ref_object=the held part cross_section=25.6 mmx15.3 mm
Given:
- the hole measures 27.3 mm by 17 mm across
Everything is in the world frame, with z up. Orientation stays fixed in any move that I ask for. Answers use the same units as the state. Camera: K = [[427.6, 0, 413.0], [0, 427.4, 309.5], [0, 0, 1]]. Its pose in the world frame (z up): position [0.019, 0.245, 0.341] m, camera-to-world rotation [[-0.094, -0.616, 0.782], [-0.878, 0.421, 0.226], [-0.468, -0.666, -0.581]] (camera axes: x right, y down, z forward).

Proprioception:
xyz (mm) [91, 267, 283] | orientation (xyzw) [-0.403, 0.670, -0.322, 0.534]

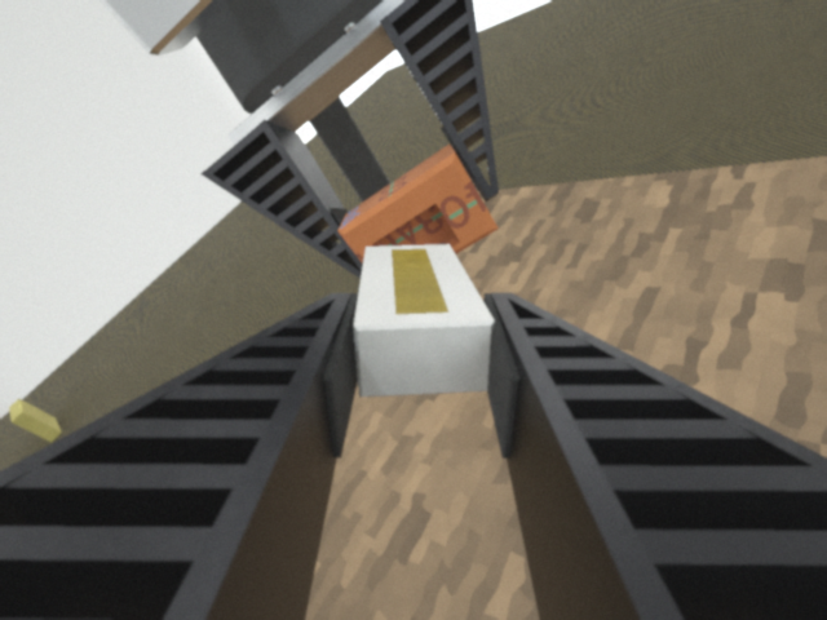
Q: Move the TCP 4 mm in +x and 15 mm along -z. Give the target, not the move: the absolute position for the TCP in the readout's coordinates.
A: [95, 267, 268]
